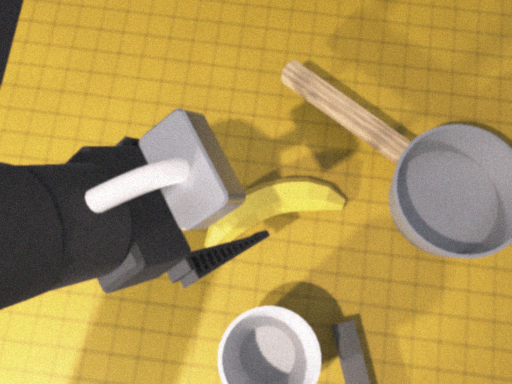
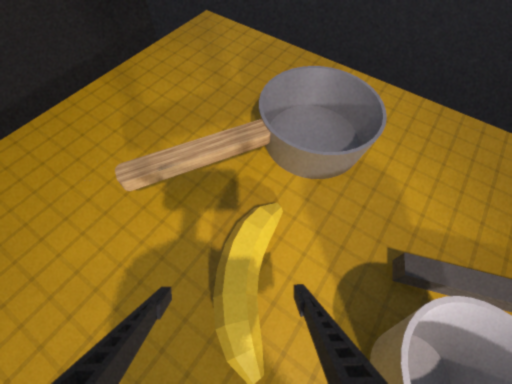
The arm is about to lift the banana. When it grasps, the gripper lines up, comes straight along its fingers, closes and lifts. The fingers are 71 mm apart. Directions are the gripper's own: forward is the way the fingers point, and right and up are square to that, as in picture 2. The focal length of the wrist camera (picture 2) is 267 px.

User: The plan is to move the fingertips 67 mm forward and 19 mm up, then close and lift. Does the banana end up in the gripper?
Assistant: No

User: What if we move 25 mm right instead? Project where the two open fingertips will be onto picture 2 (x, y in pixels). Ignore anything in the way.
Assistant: (214, 292) and (335, 290)

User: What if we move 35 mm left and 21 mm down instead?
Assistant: (112, 329) and (234, 326)
